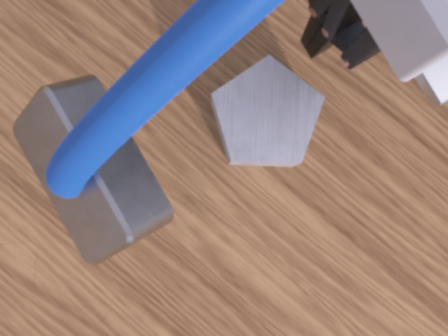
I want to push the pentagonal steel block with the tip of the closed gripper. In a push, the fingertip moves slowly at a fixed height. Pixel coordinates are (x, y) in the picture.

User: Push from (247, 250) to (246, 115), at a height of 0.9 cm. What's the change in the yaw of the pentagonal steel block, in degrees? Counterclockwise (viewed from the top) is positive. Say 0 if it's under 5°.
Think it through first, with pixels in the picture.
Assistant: In the picture, it goes mostly up.
The center of mass is at (264, 118).
The push's line passes left of the center of mass.
Pushing up, left of the center of mass, turns it clockwise.
Answer: -33
